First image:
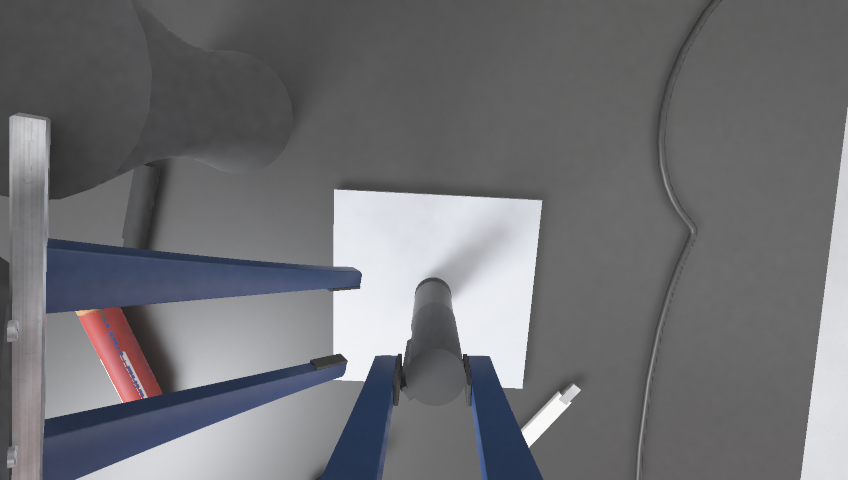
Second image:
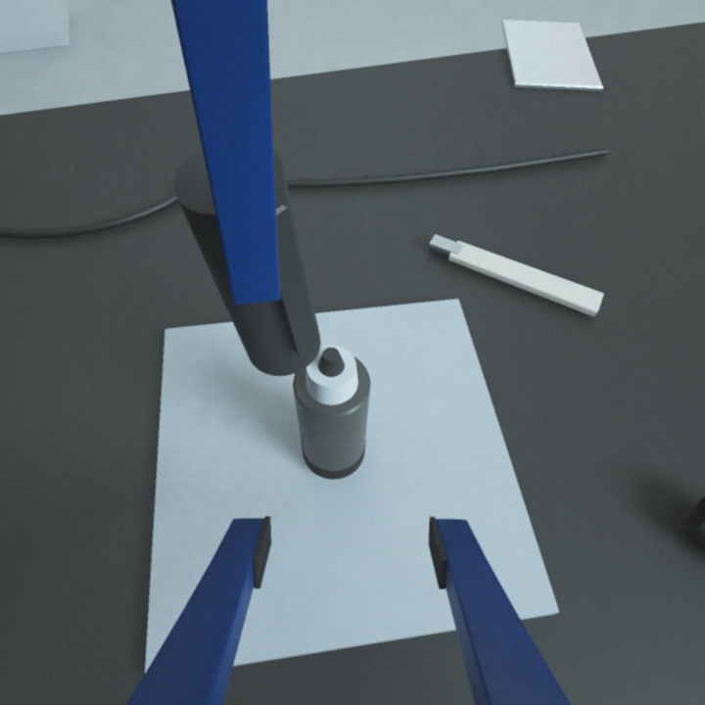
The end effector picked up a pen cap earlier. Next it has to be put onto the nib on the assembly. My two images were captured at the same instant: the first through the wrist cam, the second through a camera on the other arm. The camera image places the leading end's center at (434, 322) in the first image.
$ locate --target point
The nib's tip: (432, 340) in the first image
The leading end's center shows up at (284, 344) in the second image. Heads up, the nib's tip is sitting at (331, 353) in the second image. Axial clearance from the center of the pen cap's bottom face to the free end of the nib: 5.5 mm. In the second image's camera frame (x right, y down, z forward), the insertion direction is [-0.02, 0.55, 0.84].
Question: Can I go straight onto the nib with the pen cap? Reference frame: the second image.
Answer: Not yet. Tilt the pen cap's rear end 5 degrees to the right, pivoting on its leading end. Shift the pen cap 10.3 mm to the right. Then slide it straight on.
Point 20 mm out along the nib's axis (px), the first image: (432, 366)
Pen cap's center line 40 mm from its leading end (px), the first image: (435, 368)
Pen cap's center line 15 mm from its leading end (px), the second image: (270, 302)
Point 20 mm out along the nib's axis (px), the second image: (329, 298)
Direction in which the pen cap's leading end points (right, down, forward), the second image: [0.07, 0.53, 0.84]
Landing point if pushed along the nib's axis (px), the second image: (286, 358)
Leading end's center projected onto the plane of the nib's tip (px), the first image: (434, 317)
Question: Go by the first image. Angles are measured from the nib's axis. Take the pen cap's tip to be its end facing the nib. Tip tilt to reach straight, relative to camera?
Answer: 5° toward the camera.
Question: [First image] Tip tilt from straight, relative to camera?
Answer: 5° away from the camera.
